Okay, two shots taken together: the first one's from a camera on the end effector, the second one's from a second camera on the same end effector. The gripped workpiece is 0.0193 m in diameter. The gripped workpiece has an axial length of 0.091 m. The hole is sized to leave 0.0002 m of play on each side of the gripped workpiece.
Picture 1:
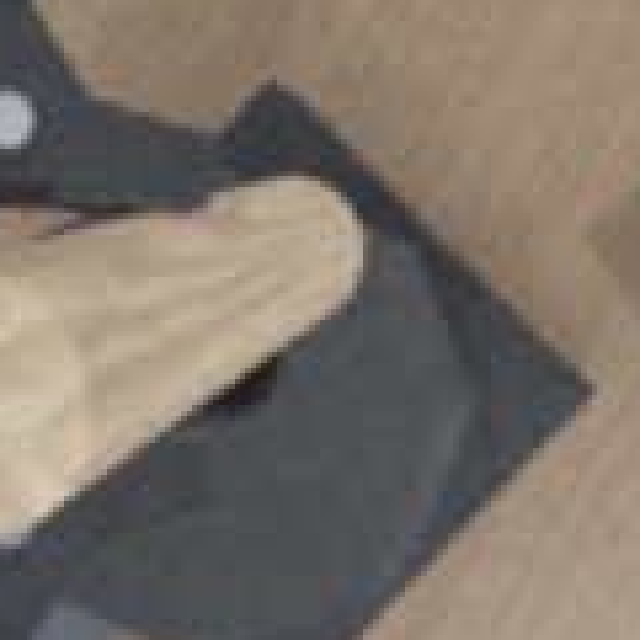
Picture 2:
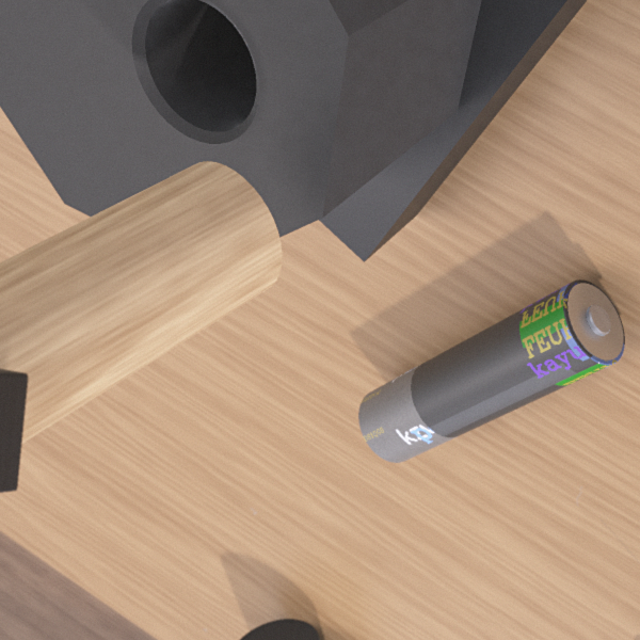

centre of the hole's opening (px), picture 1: [213, 350]
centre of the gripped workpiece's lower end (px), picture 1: [292, 249]
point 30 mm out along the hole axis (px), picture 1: [141, 354]
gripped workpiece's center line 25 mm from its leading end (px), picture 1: [237, 275]
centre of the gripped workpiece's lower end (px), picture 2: [229, 228]
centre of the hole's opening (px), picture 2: [194, 69]
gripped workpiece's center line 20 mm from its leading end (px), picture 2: [117, 292]
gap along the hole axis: 16.6 mm
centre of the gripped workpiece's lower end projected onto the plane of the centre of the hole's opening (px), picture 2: [295, 180]
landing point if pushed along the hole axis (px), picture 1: [321, 255]
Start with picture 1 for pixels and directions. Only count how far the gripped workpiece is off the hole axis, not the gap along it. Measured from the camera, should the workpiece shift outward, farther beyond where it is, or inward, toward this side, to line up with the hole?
Outward
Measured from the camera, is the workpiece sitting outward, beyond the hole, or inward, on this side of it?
Inward
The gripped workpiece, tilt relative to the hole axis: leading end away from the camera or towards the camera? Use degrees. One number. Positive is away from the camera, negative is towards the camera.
0
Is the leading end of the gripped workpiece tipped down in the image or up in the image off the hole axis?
up
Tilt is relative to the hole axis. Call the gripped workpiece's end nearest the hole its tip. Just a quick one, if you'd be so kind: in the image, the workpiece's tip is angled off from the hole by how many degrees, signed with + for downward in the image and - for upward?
-9°
